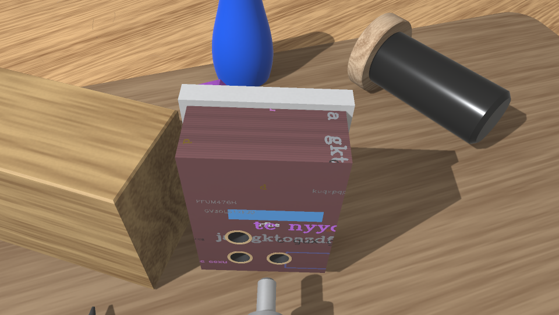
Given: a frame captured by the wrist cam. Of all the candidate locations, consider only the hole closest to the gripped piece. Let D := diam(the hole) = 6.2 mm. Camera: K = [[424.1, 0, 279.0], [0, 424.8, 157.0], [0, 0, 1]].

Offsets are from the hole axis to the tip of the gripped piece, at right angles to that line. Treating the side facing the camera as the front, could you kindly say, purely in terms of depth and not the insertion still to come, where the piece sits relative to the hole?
In front of it
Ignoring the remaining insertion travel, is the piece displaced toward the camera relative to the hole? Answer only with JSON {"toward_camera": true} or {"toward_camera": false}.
{"toward_camera": true}
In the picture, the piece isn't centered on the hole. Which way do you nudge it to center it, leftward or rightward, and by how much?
Rightward, 3.5 mm
